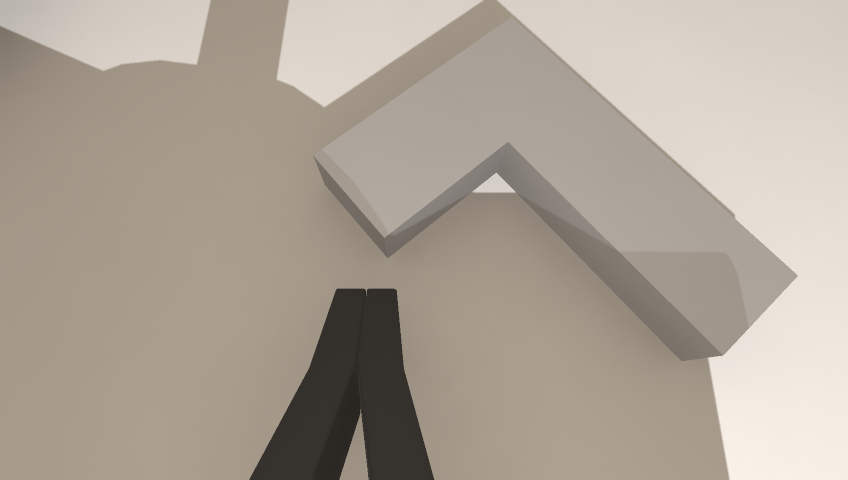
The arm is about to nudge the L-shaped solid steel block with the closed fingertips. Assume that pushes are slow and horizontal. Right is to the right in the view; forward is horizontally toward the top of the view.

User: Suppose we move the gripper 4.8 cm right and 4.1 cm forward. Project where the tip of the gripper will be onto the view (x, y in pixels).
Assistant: (561, 157)

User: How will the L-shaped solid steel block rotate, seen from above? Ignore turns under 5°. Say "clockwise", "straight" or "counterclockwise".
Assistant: straight

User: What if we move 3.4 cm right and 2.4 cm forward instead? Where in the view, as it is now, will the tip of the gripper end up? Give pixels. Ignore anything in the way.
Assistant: (510, 218)
